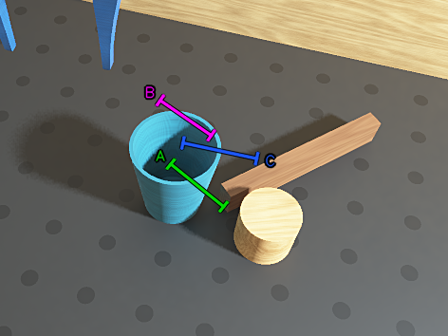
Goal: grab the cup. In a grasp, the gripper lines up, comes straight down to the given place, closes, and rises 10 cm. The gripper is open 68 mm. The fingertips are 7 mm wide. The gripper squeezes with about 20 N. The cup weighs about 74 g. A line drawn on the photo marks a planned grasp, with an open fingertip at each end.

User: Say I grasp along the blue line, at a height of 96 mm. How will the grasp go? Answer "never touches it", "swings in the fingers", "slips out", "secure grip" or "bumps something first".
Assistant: never touches it
